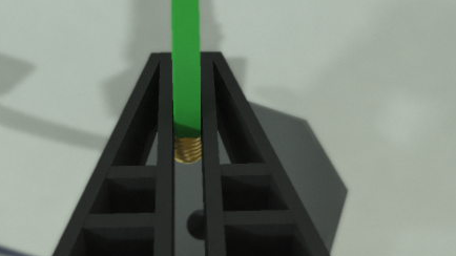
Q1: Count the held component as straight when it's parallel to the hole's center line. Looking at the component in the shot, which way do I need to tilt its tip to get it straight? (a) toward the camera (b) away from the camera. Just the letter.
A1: b
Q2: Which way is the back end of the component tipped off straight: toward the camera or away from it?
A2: The back end is tipped away from the camera.
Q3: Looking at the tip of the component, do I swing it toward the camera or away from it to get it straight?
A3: Away
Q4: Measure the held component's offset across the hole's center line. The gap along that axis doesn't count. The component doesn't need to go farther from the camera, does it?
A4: No, it doesn't.
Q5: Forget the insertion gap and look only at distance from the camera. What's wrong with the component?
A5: Too far from the camera.
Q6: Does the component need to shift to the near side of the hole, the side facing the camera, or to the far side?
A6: near
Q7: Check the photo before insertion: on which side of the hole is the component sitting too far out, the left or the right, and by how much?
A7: The left, 2.0 mm
